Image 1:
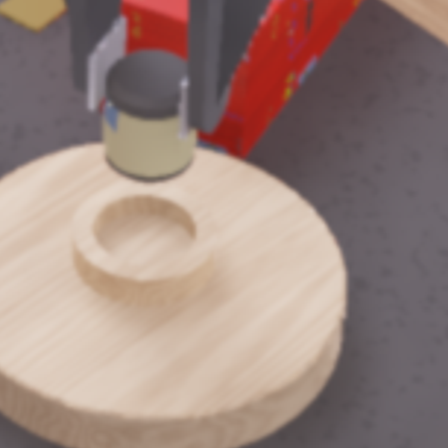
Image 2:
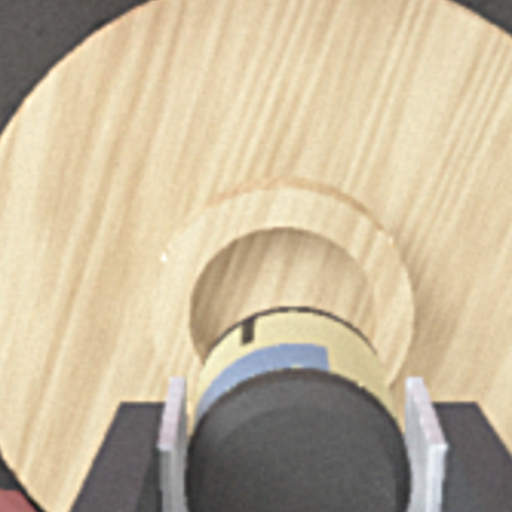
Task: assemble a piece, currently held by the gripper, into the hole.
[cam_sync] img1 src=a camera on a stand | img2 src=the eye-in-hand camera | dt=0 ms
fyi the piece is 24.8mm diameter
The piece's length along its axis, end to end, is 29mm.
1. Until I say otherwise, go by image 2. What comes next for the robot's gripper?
It's lined up and straight, so push it straight in.
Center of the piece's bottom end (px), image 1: (148, 158)
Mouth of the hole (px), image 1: (144, 229)
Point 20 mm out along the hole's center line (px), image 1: (146, 174)
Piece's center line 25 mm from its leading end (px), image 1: (151, 86)
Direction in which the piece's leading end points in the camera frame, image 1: [0.02, 0.81, 0.59]
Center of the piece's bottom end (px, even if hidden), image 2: (291, 391)
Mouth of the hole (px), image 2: (282, 318)
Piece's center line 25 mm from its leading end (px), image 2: (297, 476)
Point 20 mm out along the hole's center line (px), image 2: (284, 364)
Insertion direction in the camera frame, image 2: [0.00, -0.35, 0.94]
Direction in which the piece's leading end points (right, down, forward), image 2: [0.00, -0.35, 0.94]
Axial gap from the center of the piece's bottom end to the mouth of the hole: 27.0 mm
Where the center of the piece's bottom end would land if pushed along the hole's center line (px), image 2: (287, 325)
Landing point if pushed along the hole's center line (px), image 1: (145, 232)
